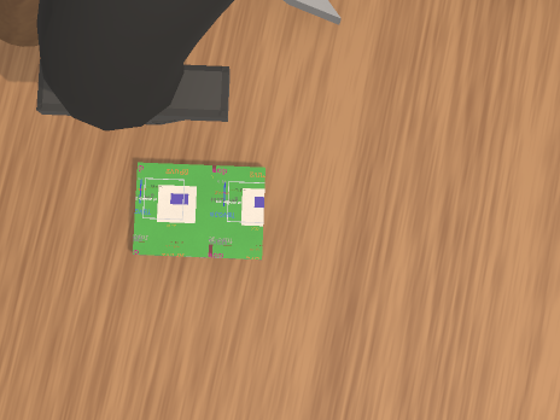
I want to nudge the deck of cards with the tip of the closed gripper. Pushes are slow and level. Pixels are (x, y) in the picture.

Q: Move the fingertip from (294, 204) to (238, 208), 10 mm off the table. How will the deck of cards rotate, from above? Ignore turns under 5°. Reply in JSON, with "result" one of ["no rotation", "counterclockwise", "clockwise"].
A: {"result": "no rotation"}
